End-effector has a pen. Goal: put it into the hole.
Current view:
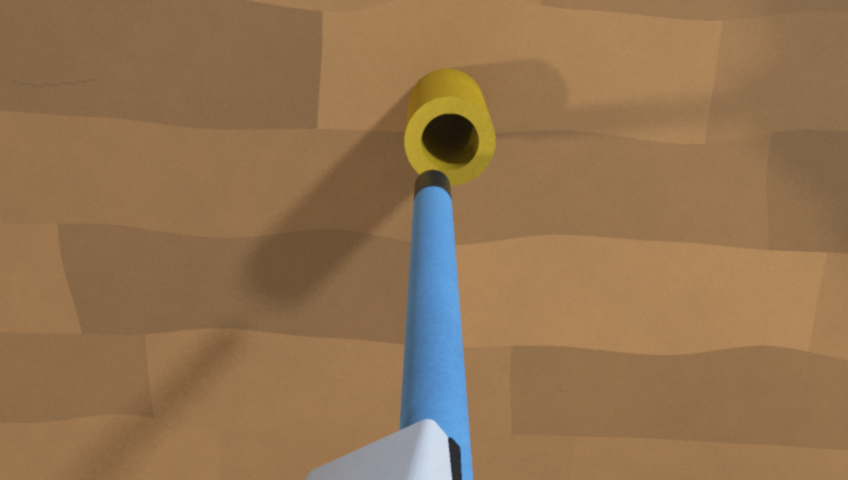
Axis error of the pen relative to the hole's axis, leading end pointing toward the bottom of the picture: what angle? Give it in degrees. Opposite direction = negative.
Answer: 0

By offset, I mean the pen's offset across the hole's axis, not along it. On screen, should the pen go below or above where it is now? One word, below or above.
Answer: above

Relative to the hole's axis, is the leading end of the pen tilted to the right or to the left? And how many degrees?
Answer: 0°
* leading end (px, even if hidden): (432, 185)
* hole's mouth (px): (450, 141)
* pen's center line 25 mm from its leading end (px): (432, 226)
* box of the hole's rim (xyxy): [421, 113, 478, 169]
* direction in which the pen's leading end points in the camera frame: [0.01, -0.34, 0.94]
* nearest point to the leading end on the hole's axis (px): (450, 150)
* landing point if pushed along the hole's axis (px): (432, 175)
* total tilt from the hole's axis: 0°
